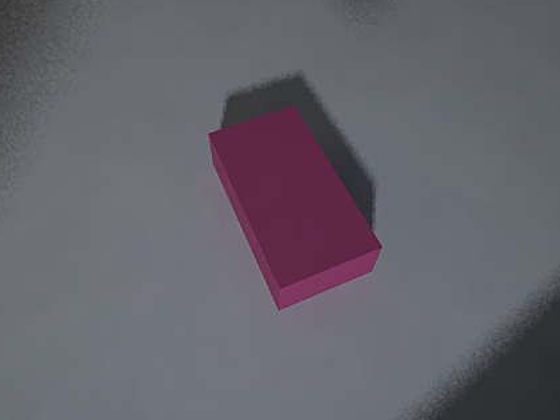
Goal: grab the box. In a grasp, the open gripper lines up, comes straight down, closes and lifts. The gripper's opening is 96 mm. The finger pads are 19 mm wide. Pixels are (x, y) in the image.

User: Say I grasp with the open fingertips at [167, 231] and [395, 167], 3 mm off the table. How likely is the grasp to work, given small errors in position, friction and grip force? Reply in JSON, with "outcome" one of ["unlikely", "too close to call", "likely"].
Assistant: {"outcome": "likely"}
